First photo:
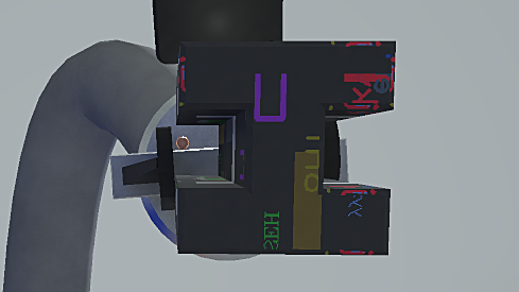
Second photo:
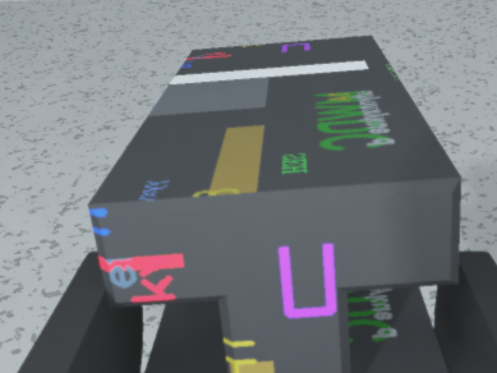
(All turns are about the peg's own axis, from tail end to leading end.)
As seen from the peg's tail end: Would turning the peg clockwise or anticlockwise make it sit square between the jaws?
Clockwise
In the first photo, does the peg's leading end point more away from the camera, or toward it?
Toward
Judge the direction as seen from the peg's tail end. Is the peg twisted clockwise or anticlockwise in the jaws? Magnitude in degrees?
Anticlockwise, 4°
